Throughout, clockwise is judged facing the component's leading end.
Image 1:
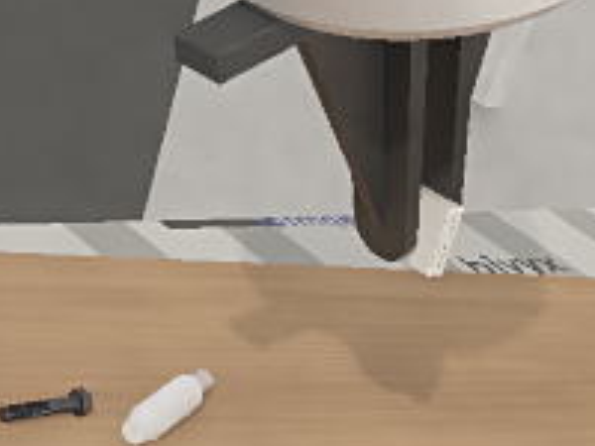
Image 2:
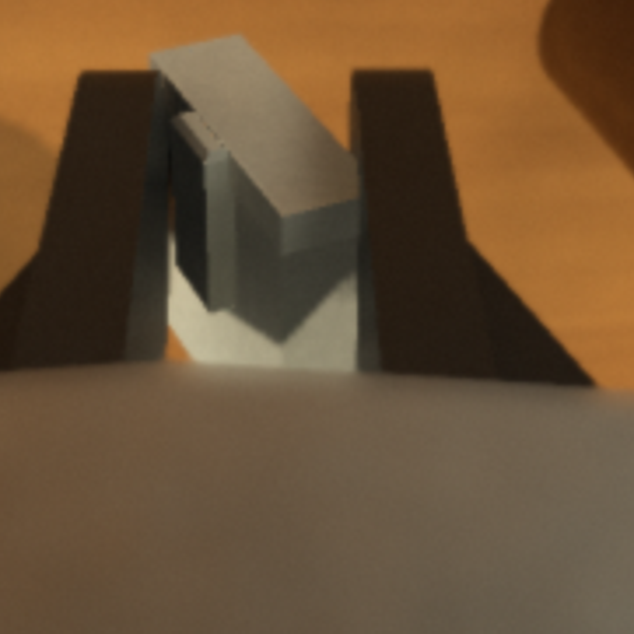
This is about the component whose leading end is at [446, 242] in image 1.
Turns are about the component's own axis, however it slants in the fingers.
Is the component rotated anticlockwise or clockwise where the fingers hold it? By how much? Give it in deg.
24° clockwise
